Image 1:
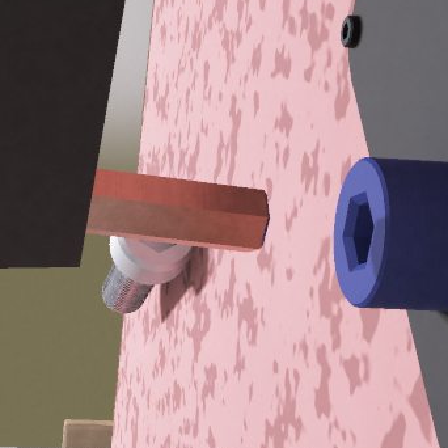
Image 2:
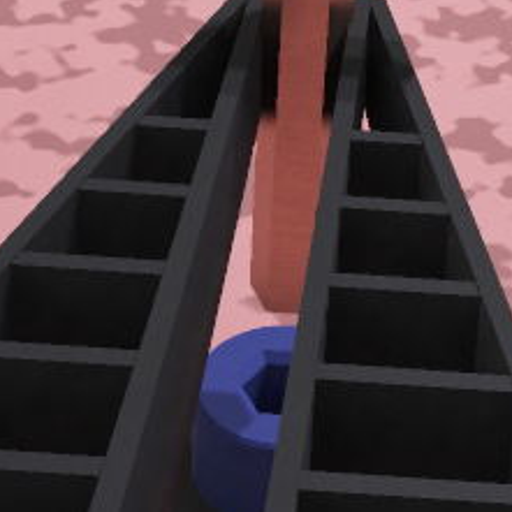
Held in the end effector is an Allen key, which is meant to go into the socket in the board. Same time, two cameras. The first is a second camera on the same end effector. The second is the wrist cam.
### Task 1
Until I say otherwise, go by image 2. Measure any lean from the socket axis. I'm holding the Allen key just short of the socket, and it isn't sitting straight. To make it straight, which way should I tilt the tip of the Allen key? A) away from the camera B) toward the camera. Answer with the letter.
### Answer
B
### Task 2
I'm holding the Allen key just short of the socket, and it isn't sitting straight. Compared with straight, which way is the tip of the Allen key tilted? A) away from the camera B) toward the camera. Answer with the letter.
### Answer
A
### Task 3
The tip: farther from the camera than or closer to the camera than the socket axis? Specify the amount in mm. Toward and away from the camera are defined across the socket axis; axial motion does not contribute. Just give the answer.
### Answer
0.6 mm closer
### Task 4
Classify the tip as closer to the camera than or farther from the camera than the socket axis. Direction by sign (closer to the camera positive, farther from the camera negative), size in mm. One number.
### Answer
0.6
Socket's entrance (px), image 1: (357, 232)
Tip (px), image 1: (259, 222)
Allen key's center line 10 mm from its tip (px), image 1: (177, 211)
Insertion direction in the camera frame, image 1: [0.99, 0.05, 0.10]
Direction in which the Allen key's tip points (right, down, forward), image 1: [0.98, 0.11, 0.17]
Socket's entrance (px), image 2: (283, 382)
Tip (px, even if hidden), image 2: (290, 291)
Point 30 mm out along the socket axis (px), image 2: (295, 131)
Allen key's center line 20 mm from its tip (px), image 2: (300, 130)
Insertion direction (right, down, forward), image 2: [-0.08, 0.90, 0.44]
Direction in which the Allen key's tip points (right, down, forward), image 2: [-0.09, 0.85, 0.51]
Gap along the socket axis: 11.9 mm
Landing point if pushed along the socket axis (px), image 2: (286, 386)
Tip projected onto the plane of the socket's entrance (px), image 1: (358, 227)
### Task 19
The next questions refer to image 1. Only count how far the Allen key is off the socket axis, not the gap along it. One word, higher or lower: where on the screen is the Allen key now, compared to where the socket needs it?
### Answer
higher
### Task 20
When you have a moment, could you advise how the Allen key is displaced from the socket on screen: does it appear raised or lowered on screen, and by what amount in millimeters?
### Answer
Raised, 0.6 mm
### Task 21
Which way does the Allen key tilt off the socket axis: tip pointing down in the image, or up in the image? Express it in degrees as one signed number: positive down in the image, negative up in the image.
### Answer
4
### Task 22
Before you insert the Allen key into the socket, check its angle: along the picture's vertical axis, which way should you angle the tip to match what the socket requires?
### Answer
Up
